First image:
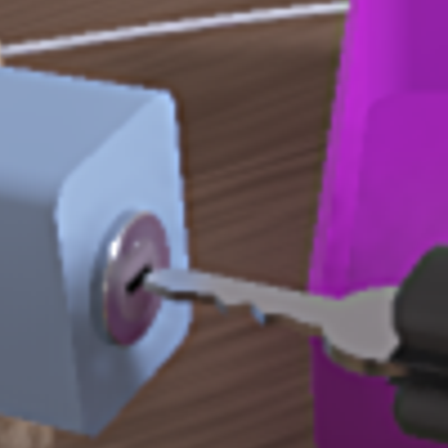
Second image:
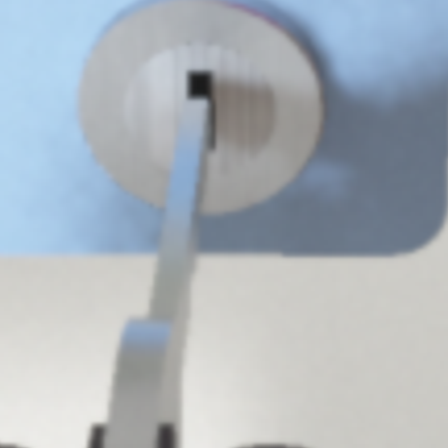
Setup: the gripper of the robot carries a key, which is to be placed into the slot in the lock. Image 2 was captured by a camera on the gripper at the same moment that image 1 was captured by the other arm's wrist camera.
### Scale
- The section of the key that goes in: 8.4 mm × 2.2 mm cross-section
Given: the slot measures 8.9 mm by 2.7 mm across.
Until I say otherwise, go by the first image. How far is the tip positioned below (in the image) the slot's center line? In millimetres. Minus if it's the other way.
0
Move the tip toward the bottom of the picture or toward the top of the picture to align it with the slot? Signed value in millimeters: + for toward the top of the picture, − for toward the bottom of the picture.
0
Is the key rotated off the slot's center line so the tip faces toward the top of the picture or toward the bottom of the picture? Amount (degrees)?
0°
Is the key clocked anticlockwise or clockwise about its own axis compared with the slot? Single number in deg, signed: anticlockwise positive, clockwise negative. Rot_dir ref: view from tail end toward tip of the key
0
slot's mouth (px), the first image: [138, 279]
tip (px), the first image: [147, 281]
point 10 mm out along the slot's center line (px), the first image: [190, 290]
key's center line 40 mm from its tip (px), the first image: [365, 325]
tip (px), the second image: [198, 121]
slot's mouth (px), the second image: [200, 111]
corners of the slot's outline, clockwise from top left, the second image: [185, 69], [214, 69], [215, 152], [187, 151]
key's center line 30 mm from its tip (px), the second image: [166, 344]
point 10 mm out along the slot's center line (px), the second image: [191, 173]
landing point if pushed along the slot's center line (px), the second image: [200, 111]
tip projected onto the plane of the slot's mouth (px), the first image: [138, 279]
